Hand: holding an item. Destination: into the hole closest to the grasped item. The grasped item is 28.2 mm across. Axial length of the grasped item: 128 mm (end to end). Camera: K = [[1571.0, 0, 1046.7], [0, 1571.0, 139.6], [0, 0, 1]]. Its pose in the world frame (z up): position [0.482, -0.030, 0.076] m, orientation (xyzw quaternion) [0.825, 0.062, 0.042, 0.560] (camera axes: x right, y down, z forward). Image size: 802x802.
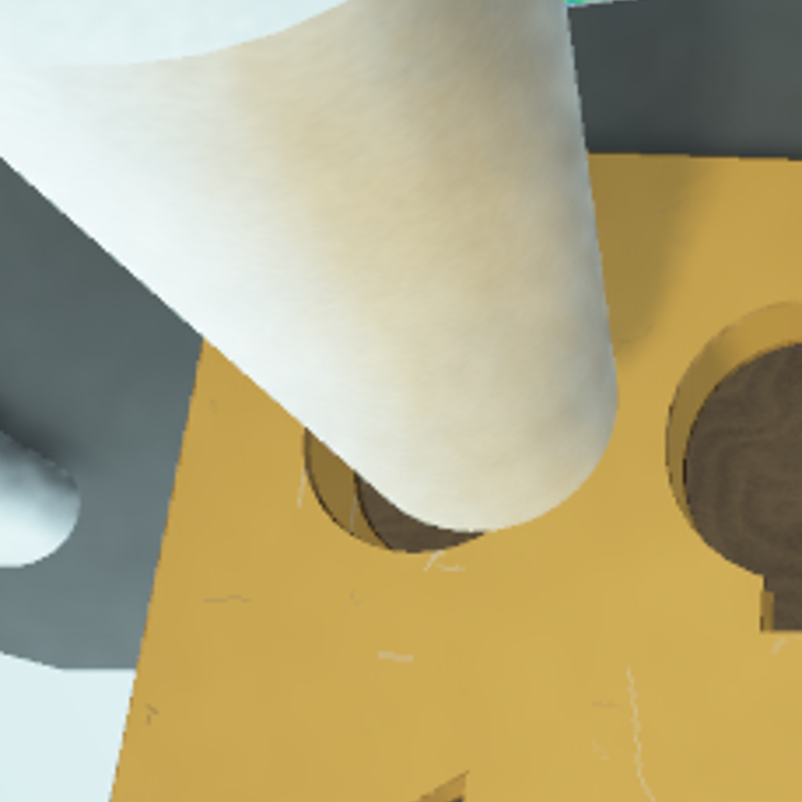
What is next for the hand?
Tilt the item's rear end 7.1 deg left, pivoting on its leading end. Shift the item 1.1 cm left. Then slide it straight in.
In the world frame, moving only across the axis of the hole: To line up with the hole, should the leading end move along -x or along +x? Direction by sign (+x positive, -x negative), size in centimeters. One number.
-1.1
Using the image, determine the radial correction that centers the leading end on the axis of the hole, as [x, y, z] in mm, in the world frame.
[-10.7, -0.5, -0.4]
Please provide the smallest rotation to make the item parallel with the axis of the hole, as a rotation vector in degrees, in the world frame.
[-1, 0, 7]
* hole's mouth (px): (430, 428)
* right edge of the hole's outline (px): (555, 430)
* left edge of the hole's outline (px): (304, 425)
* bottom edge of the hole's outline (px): (412, 552)
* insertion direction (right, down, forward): [-0.10, 0.37, 0.92]
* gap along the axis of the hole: 1.8 cm
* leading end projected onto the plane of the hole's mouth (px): (520, 433)
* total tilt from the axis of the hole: 7.1 deg
